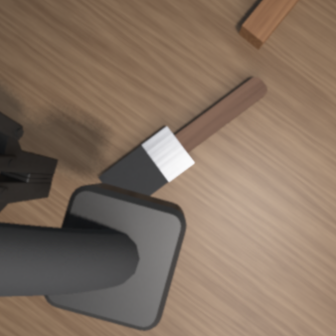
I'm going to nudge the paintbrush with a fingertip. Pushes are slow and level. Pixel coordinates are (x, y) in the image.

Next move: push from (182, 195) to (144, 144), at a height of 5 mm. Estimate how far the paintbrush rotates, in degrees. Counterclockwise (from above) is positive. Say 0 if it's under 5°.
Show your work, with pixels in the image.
In the image, it goes mostly up.
The center of mass is at (177, 147).
The push's line passes left of the center of mass.
Pushing up, left of the center of mass, turns it clockwise.
Answer: -34
